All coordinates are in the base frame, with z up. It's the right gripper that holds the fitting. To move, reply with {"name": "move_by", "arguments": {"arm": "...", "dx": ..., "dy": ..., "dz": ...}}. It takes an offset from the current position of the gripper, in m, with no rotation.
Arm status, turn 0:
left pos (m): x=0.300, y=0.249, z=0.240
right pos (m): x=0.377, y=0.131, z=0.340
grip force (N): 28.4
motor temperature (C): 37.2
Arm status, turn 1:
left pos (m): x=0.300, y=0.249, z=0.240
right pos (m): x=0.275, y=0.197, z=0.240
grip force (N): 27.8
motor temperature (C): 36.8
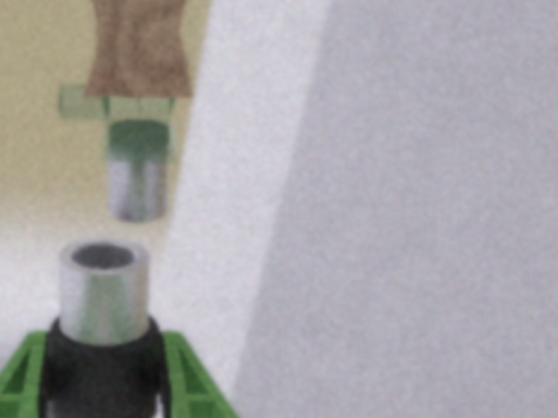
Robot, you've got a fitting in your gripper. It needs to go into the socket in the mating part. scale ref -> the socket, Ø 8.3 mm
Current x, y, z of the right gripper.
x=0.275, y=0.197, z=0.240
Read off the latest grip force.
27.8 N
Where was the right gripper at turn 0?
x=0.377, y=0.131, z=0.340
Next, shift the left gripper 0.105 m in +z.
{"name": "move_by", "arguments": {"arm": "left", "dx": 0.000, "dy": 0.000, "dz": 0.105}}
